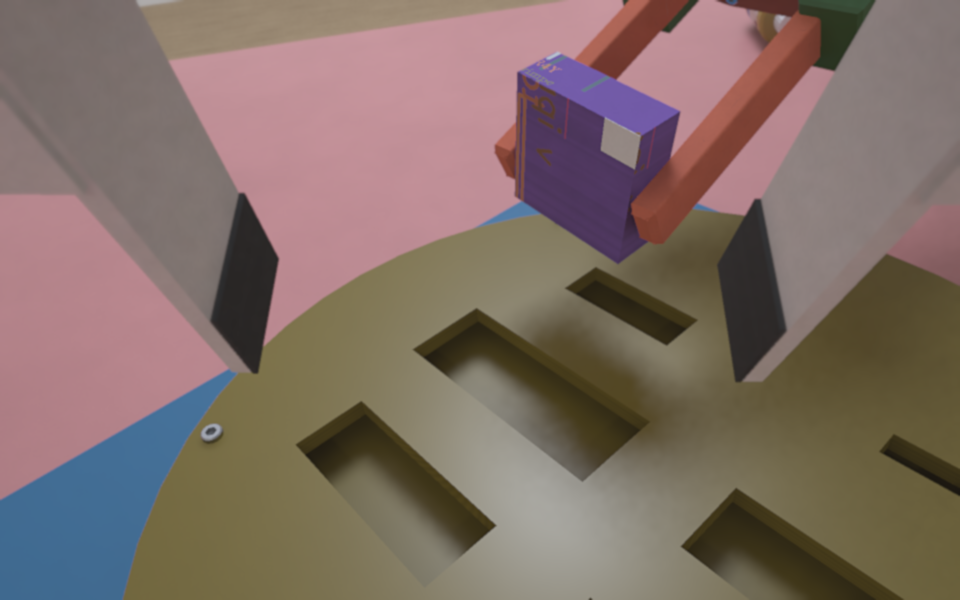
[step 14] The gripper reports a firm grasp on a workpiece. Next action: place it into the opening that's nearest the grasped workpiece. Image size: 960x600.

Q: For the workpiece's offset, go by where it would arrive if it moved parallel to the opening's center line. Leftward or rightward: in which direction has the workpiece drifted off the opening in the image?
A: Leftward
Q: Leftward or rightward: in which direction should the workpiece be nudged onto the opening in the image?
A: Rightward
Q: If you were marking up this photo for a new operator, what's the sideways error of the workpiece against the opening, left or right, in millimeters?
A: Left, 15.9 mm
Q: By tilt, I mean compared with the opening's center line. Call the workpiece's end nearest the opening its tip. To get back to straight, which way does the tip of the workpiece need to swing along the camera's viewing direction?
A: Toward the camera
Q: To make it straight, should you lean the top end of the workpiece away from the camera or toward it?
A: away
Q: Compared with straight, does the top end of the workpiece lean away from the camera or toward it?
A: toward
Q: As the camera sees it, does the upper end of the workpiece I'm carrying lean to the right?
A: Yes
